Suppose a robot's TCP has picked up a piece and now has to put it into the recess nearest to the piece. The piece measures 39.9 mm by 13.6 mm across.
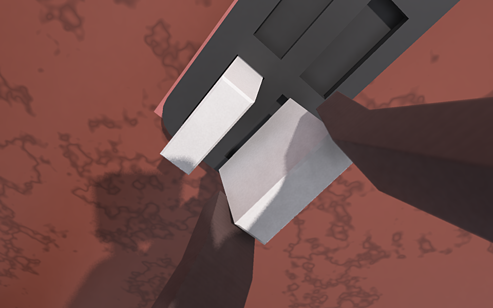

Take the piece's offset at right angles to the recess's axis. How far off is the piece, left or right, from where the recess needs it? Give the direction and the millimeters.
0.8 mm right

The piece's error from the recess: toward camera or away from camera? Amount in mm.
Toward camera, 4.5 mm.

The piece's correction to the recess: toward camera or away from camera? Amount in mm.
Away from camera, 4.5 mm.

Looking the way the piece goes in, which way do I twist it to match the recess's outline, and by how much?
Counterclockwise, 6°

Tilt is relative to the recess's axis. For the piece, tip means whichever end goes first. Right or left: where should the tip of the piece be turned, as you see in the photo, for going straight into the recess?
right

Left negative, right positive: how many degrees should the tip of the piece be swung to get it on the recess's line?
19°

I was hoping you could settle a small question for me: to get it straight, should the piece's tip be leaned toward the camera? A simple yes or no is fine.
Yes

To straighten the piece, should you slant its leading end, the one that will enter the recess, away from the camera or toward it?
toward
